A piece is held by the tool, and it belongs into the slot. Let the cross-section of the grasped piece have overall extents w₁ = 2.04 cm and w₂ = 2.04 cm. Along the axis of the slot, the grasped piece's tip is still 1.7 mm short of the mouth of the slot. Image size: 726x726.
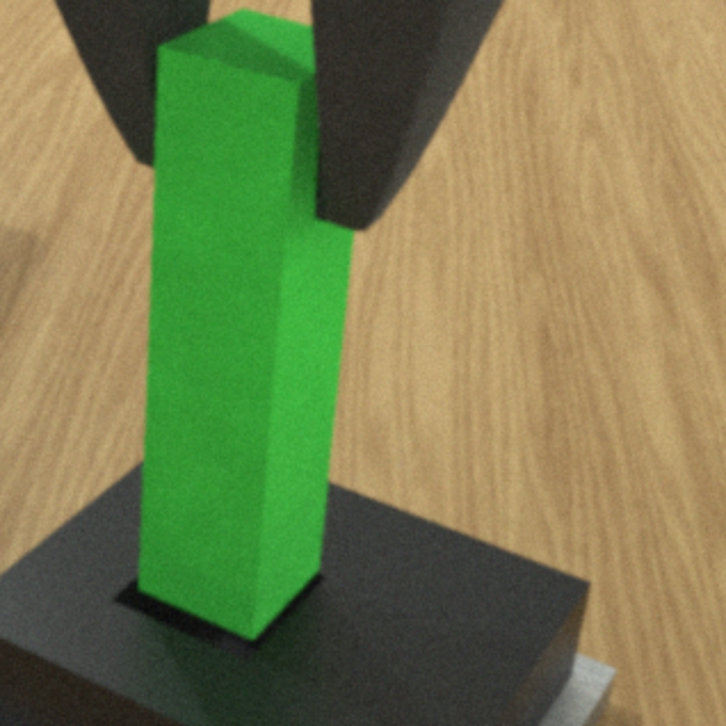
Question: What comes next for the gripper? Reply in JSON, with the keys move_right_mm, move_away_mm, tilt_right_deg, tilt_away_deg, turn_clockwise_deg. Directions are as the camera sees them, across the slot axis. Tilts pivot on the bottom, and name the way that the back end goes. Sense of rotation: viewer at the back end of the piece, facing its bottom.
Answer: {"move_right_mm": -1.4, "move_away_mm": 0.0, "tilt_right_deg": 0, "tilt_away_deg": 0, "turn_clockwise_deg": 0}
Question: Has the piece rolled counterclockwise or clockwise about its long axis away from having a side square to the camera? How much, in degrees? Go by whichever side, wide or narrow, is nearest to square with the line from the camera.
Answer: clockwise, 29 deg
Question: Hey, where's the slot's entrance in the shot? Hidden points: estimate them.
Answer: (220, 588)
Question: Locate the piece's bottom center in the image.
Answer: (229, 580)
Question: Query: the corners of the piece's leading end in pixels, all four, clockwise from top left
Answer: (138, 589), (209, 525), (318, 570), (252, 640)
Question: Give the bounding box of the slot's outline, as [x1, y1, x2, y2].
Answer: [110, 522, 326, 661]
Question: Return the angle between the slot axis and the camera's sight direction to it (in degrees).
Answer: 52 deg
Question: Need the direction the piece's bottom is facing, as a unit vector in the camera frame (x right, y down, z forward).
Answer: [-0.07, 0.87, 0.49]
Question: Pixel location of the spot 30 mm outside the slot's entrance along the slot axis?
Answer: (231, 427)
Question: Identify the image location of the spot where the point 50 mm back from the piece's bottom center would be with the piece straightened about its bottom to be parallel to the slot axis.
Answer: (249, 297)
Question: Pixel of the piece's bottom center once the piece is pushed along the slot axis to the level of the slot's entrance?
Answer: (229, 588)
